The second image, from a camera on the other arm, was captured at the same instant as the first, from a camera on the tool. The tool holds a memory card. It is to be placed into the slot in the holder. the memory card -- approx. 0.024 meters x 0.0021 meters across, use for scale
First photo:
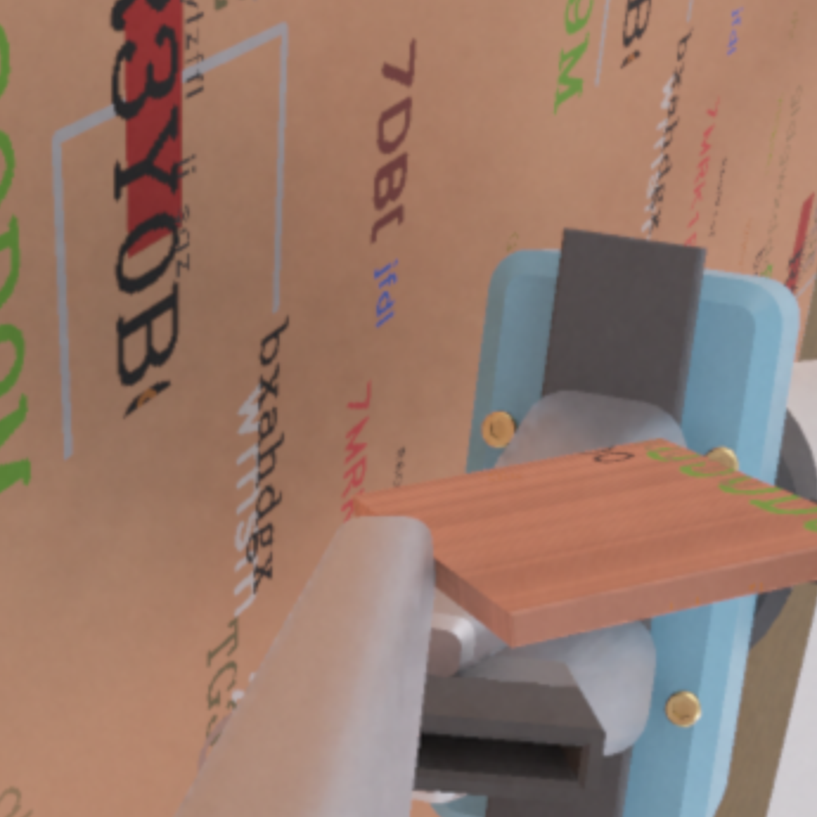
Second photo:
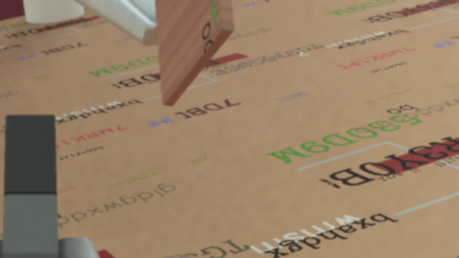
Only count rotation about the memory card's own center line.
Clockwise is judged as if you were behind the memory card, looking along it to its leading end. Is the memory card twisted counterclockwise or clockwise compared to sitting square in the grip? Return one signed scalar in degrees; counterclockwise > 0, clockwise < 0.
+3.6
